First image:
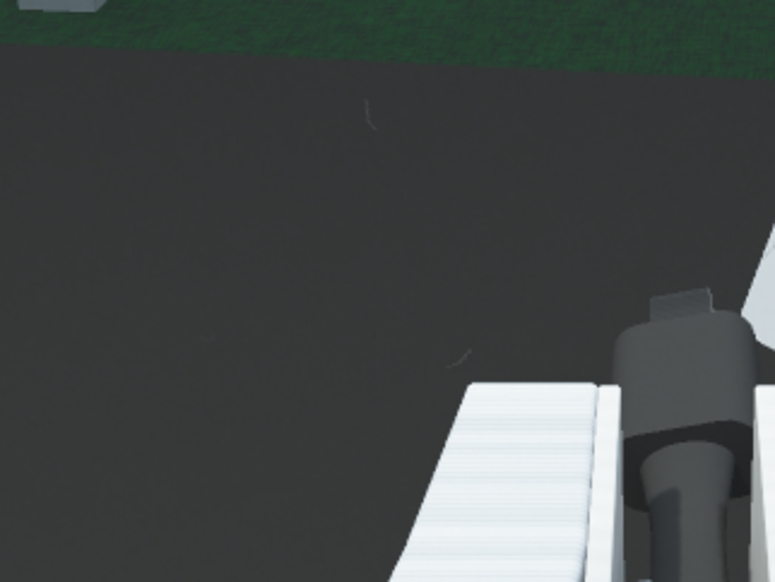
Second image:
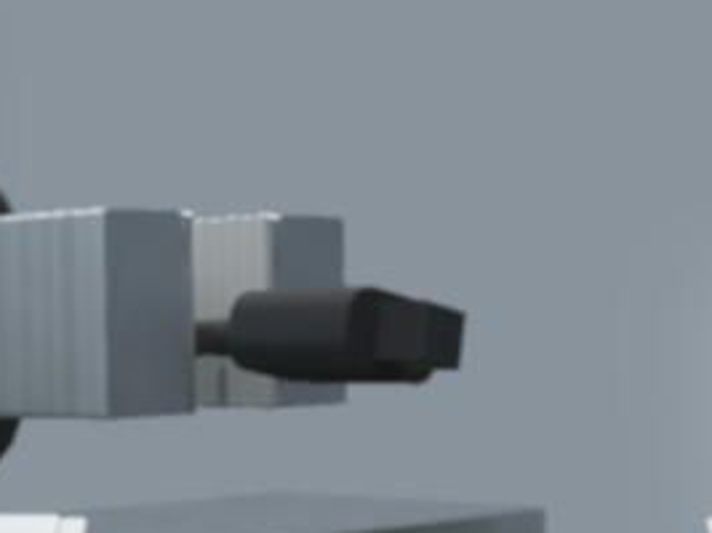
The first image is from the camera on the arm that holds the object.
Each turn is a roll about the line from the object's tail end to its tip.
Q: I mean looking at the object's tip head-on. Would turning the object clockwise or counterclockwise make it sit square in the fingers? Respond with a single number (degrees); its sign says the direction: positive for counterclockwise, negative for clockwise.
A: 12
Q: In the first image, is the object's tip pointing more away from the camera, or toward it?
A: away
